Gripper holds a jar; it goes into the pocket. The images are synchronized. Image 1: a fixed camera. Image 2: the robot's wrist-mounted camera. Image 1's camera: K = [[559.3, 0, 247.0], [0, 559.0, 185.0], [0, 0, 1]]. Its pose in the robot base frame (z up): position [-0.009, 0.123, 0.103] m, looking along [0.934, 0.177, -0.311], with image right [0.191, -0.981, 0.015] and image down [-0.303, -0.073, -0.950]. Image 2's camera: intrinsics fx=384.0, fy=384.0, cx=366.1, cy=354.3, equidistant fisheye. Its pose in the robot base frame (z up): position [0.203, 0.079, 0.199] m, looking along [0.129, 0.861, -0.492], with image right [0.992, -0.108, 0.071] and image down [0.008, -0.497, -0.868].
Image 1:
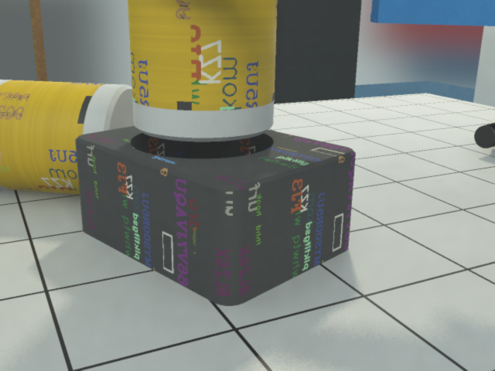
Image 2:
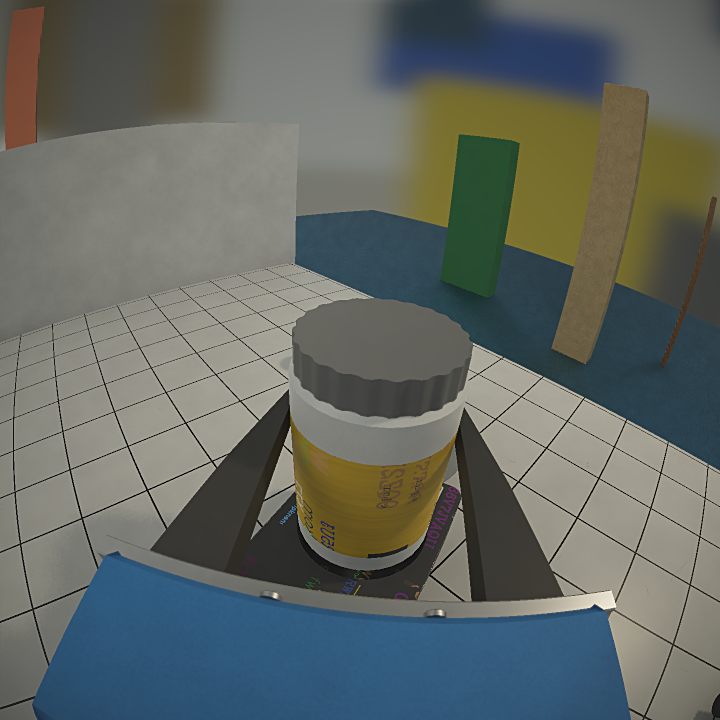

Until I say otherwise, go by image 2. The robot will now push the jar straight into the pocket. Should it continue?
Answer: Yes. It's lined up and straight, so guide it straight in.
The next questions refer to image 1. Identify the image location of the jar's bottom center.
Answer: (204, 126)
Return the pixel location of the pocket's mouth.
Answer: (202, 139)
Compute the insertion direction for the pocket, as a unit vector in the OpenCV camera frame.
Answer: [-0.01, 0.95, 0.31]
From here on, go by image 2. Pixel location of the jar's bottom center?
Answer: (363, 516)
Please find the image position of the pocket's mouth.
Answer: (362, 522)
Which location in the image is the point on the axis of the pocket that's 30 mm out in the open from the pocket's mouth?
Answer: (367, 482)
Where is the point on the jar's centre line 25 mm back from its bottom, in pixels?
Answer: (367, 482)
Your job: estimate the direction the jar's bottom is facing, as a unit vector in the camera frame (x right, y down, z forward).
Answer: [-0.07, 0.87, 0.49]
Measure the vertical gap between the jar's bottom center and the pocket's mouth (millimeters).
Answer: 6.1
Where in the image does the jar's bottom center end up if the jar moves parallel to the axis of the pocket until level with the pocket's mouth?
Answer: (362, 524)
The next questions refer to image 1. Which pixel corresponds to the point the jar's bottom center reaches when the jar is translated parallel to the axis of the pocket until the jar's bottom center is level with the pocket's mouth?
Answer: (204, 140)
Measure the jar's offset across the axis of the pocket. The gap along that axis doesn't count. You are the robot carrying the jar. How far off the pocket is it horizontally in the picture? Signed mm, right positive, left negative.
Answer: +0.7 mm
